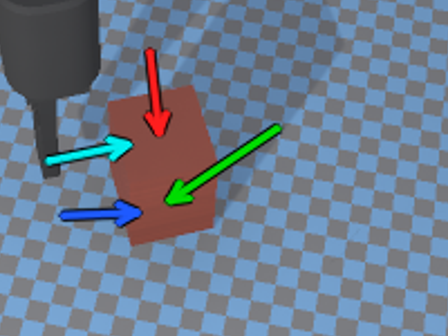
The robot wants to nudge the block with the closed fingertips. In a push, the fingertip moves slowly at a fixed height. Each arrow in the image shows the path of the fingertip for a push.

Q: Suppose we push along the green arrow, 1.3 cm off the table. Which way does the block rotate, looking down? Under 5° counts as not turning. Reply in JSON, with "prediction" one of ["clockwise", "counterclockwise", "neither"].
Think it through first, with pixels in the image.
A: The push goes from [277, 128] to [169, 200].
In the image, it goes mostly left.
The center of mass is at [161, 166]. Projected to the push's height, it's at [161, 180].
The push's line passes below the center of mass.
Pushing left, below the center of mass, turns it clockwise.
Answer: {"prediction": "clockwise"}
